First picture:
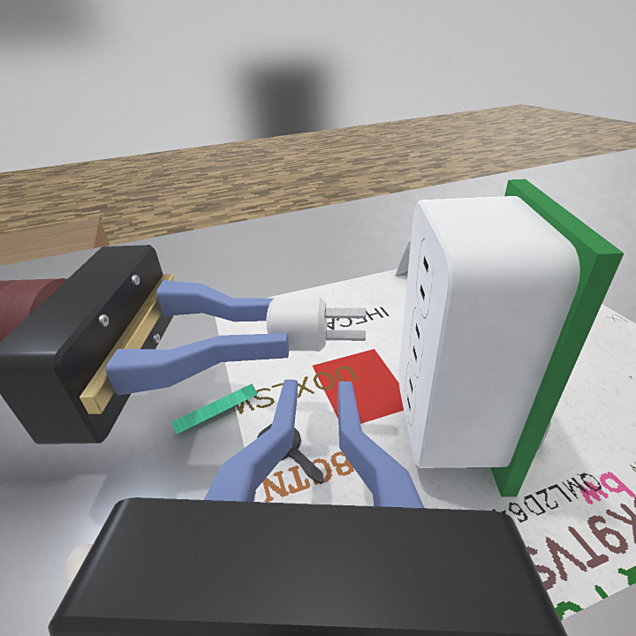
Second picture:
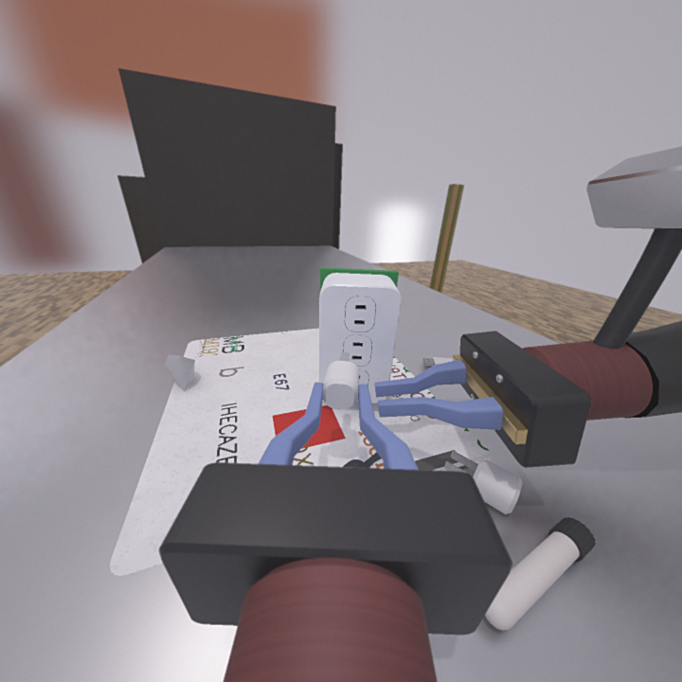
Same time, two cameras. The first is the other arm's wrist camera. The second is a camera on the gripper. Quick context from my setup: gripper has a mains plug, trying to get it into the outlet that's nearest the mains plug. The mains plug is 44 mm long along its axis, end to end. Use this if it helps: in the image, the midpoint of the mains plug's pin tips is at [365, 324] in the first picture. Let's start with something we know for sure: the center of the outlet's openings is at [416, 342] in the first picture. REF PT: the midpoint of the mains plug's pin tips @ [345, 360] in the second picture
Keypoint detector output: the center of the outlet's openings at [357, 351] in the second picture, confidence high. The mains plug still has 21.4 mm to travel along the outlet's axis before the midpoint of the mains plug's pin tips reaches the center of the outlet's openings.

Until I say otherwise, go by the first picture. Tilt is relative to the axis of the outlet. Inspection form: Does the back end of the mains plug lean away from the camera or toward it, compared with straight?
The back end leans 2.9° away from the camera.

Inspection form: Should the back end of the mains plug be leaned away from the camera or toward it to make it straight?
The back end should be leaned 2.9° toward the camera.

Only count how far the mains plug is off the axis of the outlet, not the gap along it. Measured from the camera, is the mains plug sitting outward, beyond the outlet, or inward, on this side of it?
Outward

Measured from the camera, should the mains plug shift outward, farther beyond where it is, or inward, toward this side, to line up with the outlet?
Inward
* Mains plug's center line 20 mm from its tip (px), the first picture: [322, 324]
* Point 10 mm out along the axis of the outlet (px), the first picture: [393, 343]
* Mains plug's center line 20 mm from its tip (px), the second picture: [343, 374]
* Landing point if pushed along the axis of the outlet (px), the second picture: [345, 347]
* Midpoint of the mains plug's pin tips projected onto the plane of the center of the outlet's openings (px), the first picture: [412, 323]

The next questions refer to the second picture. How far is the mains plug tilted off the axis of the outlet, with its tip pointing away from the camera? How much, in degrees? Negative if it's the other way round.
+0.3

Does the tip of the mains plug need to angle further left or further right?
Further left

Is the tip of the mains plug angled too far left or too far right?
Too far right
